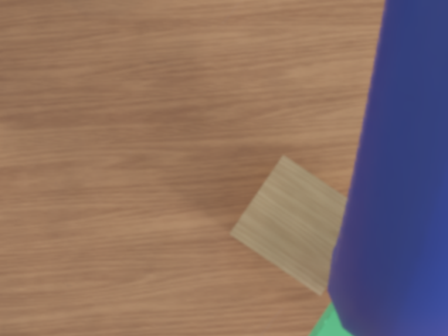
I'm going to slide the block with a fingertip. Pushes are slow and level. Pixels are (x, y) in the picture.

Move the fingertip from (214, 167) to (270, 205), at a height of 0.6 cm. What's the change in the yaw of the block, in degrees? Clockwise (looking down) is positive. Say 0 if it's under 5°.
0
